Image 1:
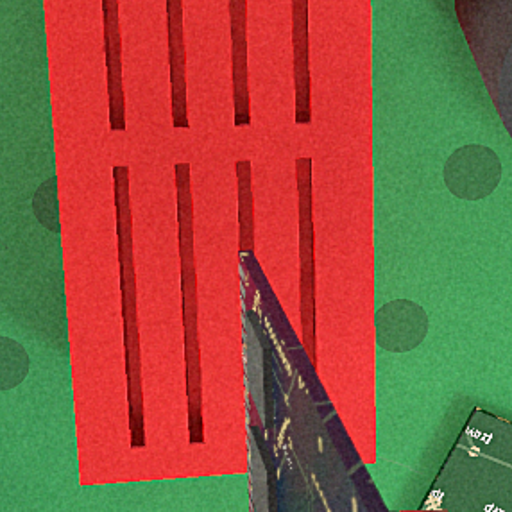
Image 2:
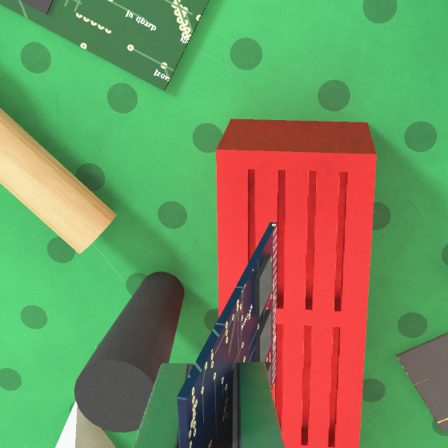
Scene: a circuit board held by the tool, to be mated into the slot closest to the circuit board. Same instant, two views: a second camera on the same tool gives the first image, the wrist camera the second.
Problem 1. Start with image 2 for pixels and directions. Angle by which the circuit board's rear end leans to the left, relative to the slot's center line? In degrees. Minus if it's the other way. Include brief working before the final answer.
Leading end at [273, 303]
30 mm back along its center line: [239, 385]
If it were straight, that would be at [263, 383]
The difference has a component of 23.9 px to the left
At about 5.07 px/mm, that's 23.9 / 5.07 = 4.7 mm
Its rear end leans asin(4.7 / 30) = 9° that way, so its leading end points to the right
Final answer: 9
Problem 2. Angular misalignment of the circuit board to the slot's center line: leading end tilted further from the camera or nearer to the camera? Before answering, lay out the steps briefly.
Leading end at [273, 303]
30 mm back along its center line: [239, 385]
If it were straight, that would be at [263, 383]
The difference has a component of 6.2 px further from the camera
At about 4.27 px/mm, that's 6.2 / 4.27 = 1.5 mm
Its rear end leans asin(1.5 / 30) = 3° that way, so its leading end points nearer to the camera
Final answer: nearer
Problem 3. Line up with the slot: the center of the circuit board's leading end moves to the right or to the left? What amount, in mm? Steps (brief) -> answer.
Leading end at [273, 303], slot at [280, 242]
Gap along the axis ≈ 33.7 mm
Pushed straight in, it lands at [280, 242]
Its miss has a component of 0.1 px to the left
Scale that way ≈ 3.47 px/mm
Offset = 0.1 / 3.47 = 0.0 mm
Final answer: 0.0 mm
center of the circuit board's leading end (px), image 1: [251, 418]
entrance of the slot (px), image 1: [248, 304]
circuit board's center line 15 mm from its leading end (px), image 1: [274, 479]
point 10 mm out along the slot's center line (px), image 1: [249, 334]
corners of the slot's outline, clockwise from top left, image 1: [236, 162], [250, 161], [260, 438], [246, 439]
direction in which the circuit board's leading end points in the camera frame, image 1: [-0.30, -0.21, 0.93]
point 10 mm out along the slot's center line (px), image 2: [278, 258]
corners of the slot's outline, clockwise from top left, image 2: [278, 170], [285, 170], [283, 309], [276, 308]
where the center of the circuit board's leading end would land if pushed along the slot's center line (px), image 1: [249, 304]
